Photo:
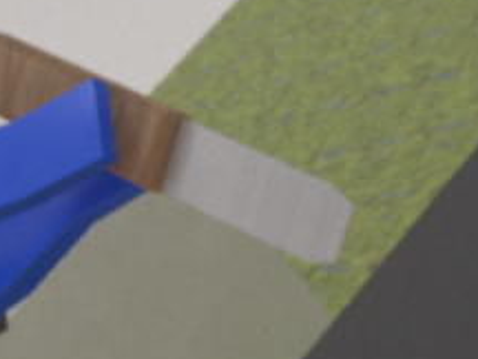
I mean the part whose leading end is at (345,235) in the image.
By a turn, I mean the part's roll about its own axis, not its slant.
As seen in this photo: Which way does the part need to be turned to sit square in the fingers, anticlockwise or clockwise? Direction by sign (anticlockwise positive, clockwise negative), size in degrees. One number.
-8.5
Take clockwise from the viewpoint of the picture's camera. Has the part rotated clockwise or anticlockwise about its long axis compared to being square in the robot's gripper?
Anticlockwise
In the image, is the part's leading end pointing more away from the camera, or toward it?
Toward
